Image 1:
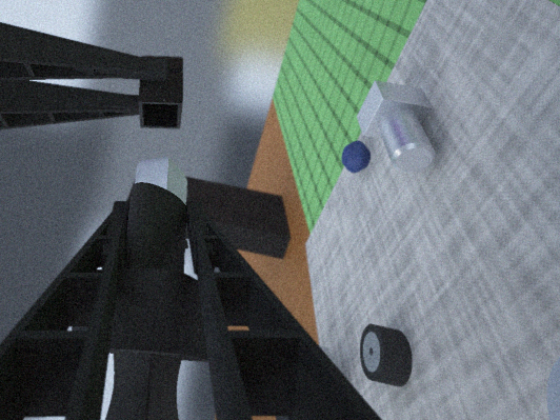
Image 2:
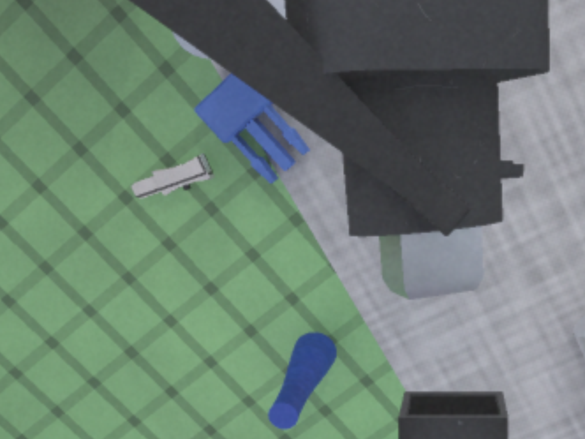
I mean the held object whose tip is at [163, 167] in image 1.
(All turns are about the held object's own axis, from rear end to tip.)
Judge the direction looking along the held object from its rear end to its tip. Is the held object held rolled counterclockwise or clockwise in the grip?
counterclockwise
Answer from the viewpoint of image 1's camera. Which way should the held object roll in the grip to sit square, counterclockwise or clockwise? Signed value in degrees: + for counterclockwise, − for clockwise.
-25.3
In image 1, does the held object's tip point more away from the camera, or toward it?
away
